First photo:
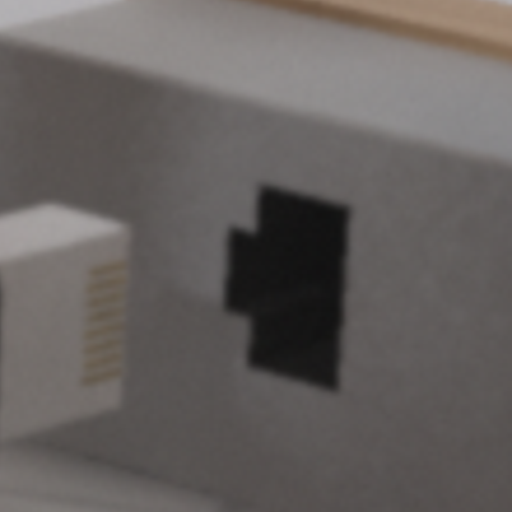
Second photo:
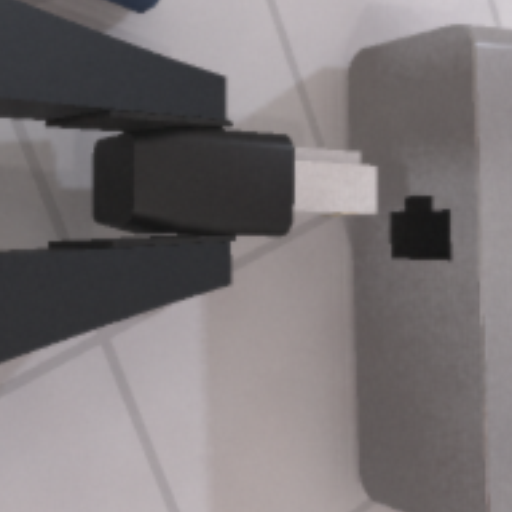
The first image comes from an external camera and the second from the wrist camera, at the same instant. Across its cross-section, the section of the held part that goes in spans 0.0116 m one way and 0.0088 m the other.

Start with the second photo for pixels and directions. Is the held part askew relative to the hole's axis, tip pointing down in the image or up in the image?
Down
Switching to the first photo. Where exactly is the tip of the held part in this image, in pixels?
x=88, y=304
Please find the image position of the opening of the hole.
x=298, y=287
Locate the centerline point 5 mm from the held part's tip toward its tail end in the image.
x=34, y=319
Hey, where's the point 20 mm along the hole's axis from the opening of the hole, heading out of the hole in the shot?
x=100, y=349
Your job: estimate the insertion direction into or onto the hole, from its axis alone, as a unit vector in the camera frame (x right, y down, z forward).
[0.59, -0.16, 0.79]
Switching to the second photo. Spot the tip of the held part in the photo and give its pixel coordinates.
x=350, y=191
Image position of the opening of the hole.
x=419, y=235
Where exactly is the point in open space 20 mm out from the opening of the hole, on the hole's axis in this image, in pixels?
x=312, y=239
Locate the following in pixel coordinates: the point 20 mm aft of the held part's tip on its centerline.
x=232, y=185
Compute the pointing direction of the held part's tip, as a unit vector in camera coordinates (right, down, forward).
[0.89, 0.03, 0.45]
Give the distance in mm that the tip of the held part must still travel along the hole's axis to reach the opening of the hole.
13 mm
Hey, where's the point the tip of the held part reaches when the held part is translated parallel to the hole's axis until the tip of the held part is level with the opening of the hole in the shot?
x=417, y=190
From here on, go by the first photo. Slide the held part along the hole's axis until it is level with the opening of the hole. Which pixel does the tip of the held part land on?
x=215, y=265
